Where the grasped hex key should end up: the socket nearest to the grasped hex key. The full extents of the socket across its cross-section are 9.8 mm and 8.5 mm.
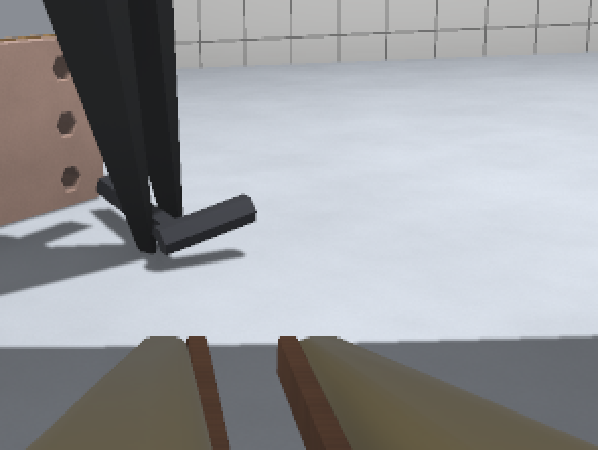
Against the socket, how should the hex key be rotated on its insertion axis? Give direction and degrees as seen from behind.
Clockwise 12.7°
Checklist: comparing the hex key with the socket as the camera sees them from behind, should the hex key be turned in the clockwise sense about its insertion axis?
Yes
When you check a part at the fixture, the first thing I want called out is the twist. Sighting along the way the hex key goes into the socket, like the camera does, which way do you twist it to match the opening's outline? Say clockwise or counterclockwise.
clockwise
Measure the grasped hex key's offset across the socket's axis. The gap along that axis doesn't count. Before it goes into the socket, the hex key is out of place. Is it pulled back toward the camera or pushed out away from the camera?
Pushed out
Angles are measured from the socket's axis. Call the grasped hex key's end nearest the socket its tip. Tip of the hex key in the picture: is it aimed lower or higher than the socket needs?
higher
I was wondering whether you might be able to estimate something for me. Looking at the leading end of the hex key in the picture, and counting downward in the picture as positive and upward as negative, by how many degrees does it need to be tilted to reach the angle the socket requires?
+8.9°
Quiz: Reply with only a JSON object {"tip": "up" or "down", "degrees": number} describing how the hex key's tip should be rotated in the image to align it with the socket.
{"tip": "down", "degrees": 8.9}
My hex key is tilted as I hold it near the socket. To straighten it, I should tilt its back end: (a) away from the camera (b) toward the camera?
a
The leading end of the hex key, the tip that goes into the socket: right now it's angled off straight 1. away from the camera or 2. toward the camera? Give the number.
1
